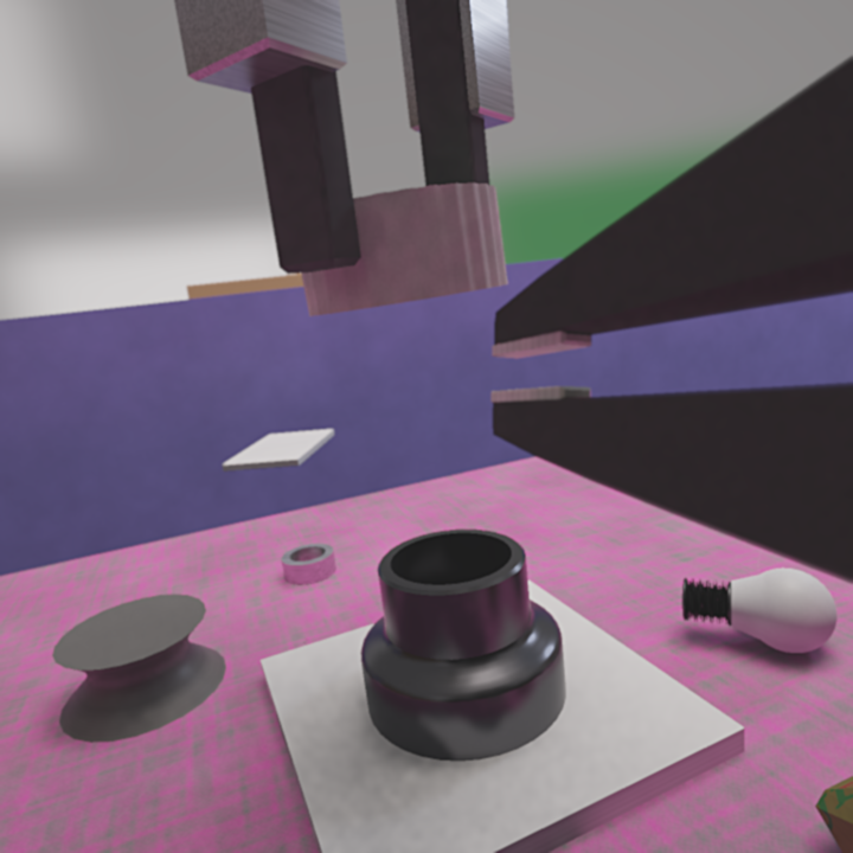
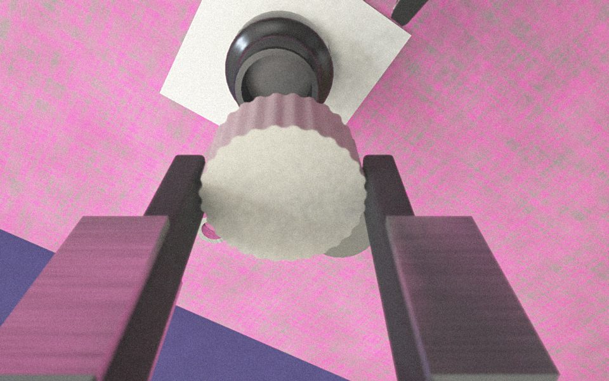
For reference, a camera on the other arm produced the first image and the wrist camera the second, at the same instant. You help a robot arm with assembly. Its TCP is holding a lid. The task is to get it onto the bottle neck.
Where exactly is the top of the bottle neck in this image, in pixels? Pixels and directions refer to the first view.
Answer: [450, 556]
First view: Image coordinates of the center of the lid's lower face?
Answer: [408, 299]
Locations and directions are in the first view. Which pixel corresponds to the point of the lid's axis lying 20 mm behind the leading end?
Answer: [394, 213]
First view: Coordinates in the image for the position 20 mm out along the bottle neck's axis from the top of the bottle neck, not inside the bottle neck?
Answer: [442, 486]
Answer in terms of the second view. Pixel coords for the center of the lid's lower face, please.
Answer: [284, 162]
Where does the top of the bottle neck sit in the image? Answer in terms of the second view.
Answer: [276, 91]
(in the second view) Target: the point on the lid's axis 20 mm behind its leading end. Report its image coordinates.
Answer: [283, 197]
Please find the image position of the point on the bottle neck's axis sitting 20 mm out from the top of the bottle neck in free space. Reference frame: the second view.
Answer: [274, 107]
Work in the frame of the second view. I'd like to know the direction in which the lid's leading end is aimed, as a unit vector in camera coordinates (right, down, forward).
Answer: [-0.03, -0.57, 0.82]
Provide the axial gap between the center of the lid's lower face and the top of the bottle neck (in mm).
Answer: 69.3 mm
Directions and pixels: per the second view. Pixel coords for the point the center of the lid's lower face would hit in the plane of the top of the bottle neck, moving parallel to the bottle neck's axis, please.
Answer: [290, 89]
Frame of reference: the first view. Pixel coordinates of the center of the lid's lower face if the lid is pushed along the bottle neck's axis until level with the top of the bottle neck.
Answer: [440, 566]
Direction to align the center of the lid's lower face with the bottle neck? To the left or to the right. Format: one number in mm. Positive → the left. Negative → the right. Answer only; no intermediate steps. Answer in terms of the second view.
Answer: 6.3
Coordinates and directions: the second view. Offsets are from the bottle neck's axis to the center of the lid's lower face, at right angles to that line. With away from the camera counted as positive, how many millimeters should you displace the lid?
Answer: 1.8 mm
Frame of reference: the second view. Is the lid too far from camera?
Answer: No
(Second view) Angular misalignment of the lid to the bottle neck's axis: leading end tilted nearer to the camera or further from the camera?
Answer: Nearer
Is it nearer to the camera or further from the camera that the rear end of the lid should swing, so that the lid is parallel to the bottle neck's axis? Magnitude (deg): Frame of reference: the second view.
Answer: Nearer, 2°
